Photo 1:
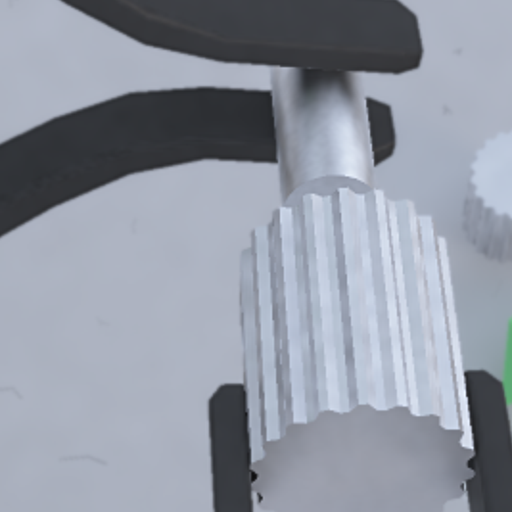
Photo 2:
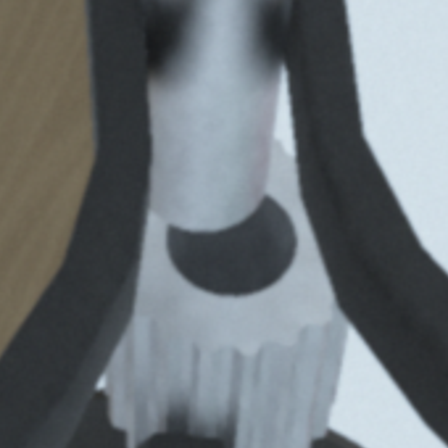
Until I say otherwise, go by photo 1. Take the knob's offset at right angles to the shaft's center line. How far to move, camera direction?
2 mm away from the camera.
